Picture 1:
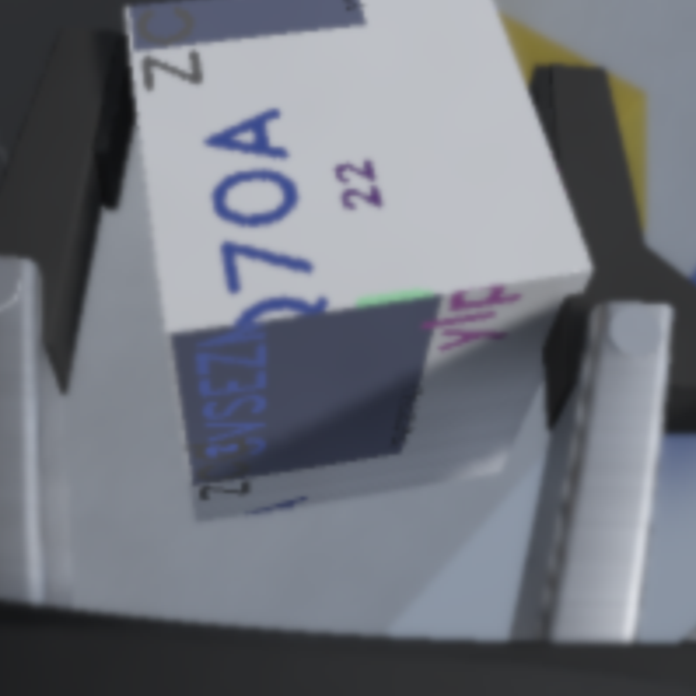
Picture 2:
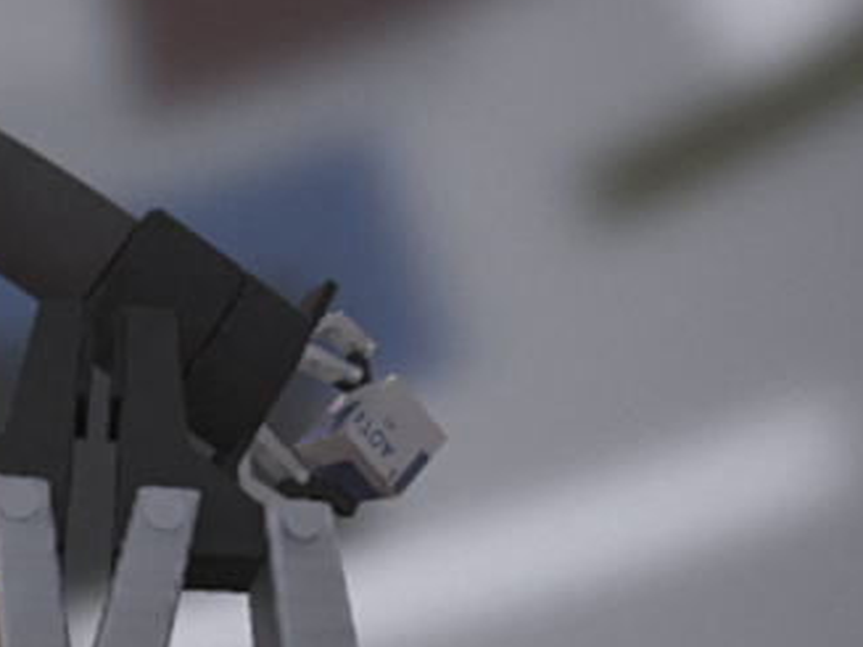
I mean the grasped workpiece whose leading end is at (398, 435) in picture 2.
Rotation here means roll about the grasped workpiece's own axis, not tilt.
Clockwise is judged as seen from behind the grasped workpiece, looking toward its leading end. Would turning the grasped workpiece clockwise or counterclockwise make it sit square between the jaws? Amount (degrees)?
clockwise, 14°

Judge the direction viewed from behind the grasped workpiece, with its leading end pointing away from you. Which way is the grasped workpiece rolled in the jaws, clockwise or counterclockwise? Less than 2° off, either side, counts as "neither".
counterclockwise

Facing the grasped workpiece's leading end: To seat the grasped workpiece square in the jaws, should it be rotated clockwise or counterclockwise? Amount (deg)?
counterclockwise, 14°
